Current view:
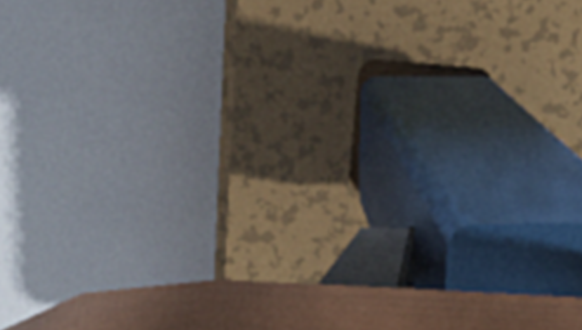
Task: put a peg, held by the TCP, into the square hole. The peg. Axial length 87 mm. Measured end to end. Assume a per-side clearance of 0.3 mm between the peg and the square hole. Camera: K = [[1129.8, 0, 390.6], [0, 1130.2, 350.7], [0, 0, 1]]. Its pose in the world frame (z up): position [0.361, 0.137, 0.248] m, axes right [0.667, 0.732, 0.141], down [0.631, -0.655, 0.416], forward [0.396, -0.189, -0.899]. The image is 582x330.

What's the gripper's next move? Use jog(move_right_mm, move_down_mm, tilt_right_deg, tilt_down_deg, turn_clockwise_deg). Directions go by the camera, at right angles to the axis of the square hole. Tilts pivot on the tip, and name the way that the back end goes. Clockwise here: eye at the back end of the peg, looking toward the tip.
jog(0.2, -0.2, 0, 0, 4)
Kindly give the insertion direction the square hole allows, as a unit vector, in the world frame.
[0.00, 0.00, -1.00]
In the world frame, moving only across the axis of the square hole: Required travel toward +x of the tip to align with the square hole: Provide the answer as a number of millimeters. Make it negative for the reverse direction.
0.0
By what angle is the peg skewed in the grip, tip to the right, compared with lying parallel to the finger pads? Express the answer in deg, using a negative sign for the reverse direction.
-12
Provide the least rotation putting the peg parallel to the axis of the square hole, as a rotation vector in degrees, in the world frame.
[0, 1, 0]
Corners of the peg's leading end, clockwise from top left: (360, 76), (498, 76), (490, 210), (358, 212)
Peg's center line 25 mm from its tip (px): (452, 182)
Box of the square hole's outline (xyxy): [347, 57, 493, 199]
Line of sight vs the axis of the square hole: 17 deg
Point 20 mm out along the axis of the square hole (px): (437, 157)
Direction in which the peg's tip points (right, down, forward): [-0.14, -0.41, 0.90]
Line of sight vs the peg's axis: 17 deg
